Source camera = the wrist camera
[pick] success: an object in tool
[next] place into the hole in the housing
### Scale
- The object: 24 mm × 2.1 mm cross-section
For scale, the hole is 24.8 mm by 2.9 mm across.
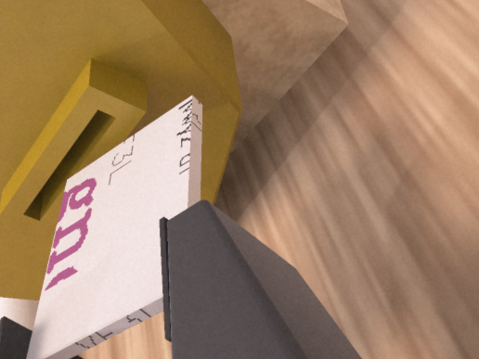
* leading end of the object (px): (131, 143)
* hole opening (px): (66, 169)
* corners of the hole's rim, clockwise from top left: (97, 109), (116, 117), (39, 220), (22, 214)
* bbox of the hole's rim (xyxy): [22, 109, 116, 220]
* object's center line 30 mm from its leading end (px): (107, 318)
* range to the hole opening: 11.2 cm
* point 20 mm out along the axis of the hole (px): (54, 277)
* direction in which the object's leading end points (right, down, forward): [0.08, -0.63, 0.77]
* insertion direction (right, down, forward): [0.01, -0.66, 0.75]
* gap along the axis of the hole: 2 mm
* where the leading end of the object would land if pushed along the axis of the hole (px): (131, 133)

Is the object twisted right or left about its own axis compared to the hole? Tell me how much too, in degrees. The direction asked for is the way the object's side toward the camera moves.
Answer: right, 17 deg

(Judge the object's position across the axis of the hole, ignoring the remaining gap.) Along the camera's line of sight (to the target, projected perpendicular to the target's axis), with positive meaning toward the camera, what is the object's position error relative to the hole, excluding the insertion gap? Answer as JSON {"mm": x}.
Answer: {"mm": 8}

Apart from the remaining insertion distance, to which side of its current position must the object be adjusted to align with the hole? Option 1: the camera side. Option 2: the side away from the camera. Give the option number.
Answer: 2

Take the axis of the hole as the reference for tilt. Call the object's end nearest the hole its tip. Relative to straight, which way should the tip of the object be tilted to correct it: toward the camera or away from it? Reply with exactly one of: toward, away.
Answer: toward

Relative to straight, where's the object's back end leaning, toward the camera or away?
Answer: It's leaning toward the camera.

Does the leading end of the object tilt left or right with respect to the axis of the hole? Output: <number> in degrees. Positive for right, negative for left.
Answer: 4

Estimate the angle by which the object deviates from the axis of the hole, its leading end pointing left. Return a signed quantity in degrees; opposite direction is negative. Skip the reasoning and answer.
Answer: -4

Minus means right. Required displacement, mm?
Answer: 9 mm
